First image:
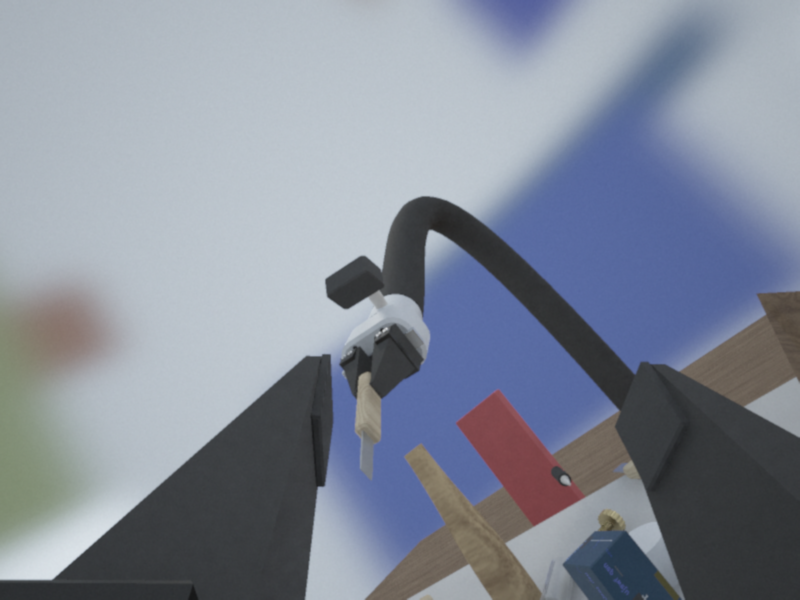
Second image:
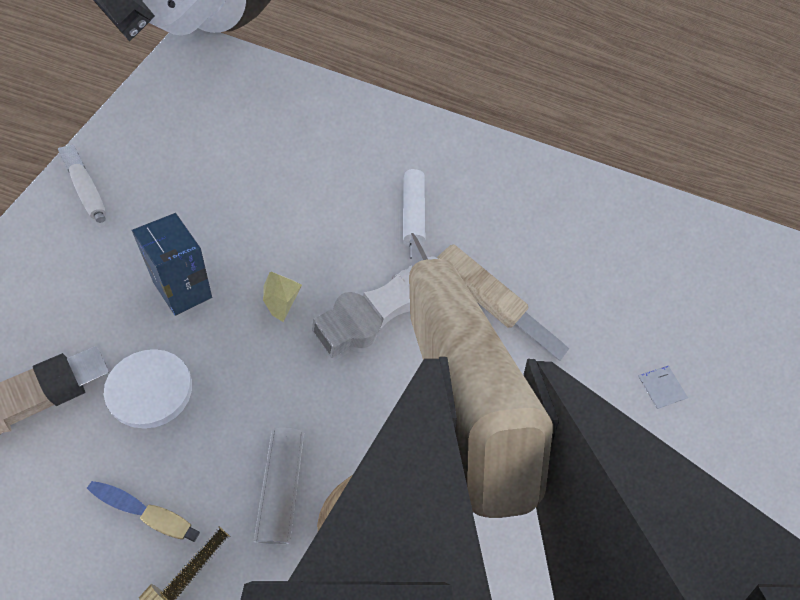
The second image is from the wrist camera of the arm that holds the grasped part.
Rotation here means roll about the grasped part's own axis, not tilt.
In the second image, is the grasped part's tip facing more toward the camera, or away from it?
Away
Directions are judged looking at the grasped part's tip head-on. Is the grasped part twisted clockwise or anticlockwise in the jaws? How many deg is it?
5° clockwise
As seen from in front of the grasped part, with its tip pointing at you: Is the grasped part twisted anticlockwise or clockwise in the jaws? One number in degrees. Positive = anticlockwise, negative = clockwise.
-5
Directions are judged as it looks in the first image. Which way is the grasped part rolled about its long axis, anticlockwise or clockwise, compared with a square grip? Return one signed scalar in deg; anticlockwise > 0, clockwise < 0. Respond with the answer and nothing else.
-5
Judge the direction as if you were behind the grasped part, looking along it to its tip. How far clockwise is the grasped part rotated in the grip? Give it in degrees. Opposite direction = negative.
-5
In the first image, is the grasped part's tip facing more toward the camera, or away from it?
Toward
